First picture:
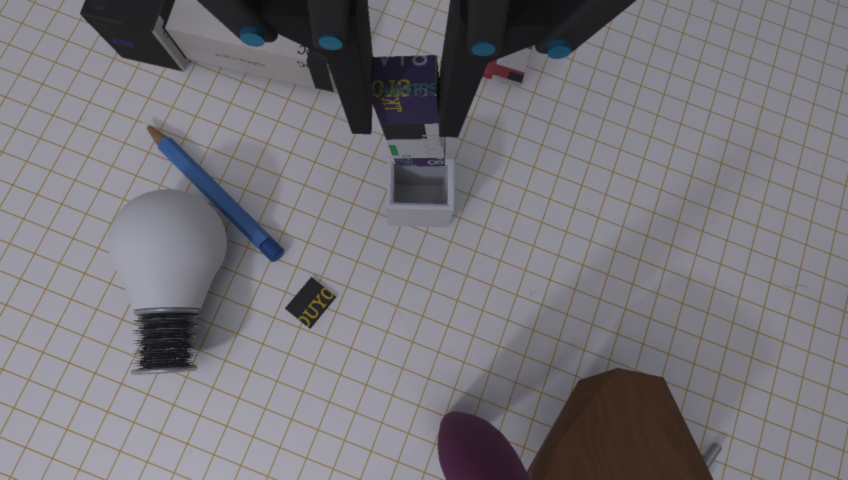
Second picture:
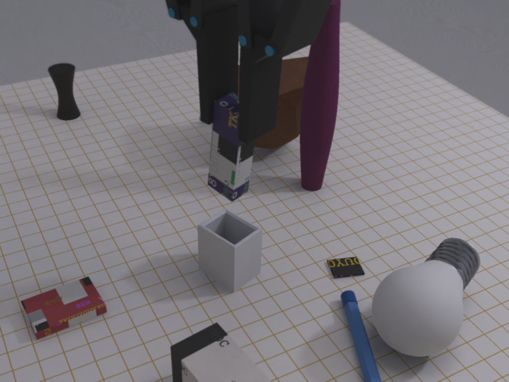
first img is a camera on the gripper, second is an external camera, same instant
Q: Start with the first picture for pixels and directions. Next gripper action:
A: Swing the held block's tail end 7° right, pivoting on its bottom. Move the held block 3.2 mm toward the camera. Then push it straight in.
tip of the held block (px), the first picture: (421, 151)
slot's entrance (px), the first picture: (420, 182)
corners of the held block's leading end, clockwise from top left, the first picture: (397, 136), (445, 135), (445, 166), (396, 167)
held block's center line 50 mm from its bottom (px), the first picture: (405, 84)
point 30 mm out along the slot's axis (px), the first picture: (424, 158)
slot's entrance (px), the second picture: (229, 226)
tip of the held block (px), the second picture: (227, 188)
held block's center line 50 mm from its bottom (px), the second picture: (236, 112)
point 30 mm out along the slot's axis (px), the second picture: (230, 183)
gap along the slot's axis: 28.9 mm
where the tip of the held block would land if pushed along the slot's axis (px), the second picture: (227, 230)
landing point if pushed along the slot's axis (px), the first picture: (418, 175)
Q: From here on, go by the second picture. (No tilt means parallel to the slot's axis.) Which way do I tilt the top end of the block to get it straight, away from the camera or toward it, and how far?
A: Away from the camera, 6 degrees
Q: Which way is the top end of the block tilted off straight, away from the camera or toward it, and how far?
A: Toward the camera, 6 degrees
